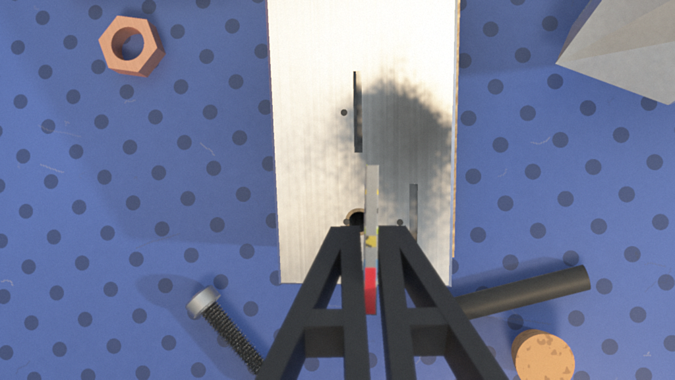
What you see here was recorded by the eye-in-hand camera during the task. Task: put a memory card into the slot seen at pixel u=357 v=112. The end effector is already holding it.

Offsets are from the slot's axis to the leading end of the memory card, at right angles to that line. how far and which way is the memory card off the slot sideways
8 mm right
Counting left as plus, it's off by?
-8 mm
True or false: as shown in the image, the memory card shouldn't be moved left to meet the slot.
False
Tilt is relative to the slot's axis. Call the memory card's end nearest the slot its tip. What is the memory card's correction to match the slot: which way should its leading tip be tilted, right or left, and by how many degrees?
Right, 3.3 degrees
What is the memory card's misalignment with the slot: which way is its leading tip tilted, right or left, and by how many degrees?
Left, 3.3 degrees
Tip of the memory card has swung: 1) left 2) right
1
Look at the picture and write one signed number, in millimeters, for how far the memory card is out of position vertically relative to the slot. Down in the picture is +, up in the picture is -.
+12 mm
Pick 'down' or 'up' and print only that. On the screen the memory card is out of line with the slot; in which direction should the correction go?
up
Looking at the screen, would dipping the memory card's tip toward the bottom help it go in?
No
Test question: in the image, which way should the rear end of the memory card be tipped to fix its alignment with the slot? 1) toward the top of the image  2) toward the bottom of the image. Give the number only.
2
